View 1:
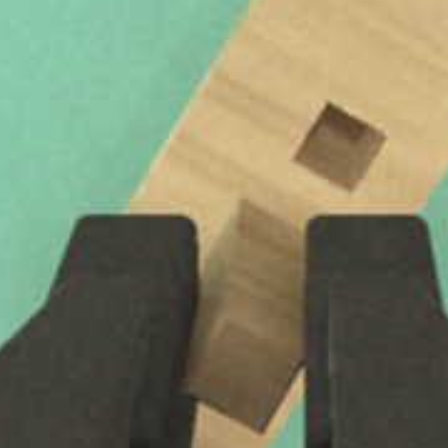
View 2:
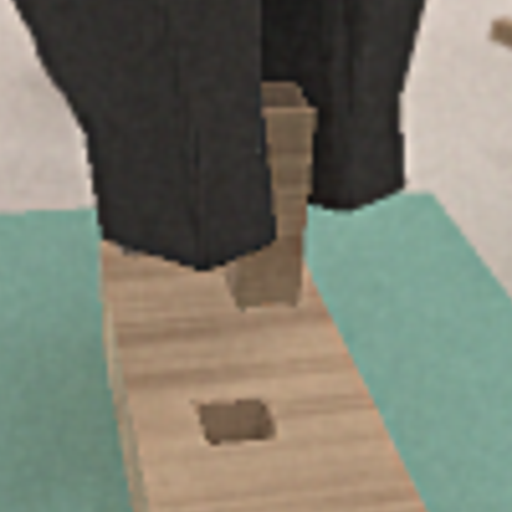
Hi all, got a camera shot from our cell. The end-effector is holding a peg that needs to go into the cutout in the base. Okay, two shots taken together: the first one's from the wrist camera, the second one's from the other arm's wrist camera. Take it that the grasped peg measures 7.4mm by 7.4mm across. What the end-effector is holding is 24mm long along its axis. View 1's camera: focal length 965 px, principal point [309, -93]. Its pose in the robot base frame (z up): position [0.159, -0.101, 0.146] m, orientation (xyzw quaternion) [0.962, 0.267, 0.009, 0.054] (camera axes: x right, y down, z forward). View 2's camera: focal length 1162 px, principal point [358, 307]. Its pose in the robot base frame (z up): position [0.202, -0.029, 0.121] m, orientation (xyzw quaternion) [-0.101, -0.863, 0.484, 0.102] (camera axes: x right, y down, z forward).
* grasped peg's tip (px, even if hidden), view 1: [255, 243]
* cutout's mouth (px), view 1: [340, 149]
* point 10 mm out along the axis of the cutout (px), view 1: [342, 184]
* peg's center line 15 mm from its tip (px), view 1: [249, 316]
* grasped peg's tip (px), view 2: [260, 290]
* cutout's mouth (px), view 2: [235, 418]
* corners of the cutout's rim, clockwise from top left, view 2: [195, 402], [262, 395], [277, 435], [207, 443]
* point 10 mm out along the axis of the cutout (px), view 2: [238, 343]
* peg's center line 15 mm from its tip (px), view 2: [267, 174]
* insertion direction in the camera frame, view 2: [-0.08, 0.86, 0.51]
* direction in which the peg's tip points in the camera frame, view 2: [-0.09, 0.83, 0.56]
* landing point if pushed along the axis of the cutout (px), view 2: [257, 368]
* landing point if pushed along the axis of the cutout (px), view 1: [262, 200]
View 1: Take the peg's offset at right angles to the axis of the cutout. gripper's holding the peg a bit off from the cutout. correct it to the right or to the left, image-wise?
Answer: to the right
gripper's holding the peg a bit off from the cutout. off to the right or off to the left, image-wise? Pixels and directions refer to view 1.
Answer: to the left
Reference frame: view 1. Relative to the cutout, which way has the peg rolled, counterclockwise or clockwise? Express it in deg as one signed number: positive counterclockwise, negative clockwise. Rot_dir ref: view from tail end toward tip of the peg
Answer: +1
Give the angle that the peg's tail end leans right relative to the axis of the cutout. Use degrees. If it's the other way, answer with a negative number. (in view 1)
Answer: +2
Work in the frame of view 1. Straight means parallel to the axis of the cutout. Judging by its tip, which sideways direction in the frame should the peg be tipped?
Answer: Right
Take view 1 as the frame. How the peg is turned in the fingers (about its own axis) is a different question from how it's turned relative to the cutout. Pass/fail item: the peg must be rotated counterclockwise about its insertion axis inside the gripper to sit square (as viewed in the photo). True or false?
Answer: True
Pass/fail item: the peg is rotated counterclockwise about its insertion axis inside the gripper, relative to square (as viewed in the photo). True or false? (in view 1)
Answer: False
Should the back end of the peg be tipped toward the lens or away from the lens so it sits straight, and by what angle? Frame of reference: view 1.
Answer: Away from the lens, 3°
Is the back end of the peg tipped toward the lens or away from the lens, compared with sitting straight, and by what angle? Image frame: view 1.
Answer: Toward the lens, 3°
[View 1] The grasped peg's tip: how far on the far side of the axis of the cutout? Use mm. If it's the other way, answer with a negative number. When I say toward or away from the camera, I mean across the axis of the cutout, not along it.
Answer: +6.3
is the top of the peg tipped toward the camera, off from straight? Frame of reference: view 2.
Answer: yes
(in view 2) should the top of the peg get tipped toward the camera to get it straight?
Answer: no
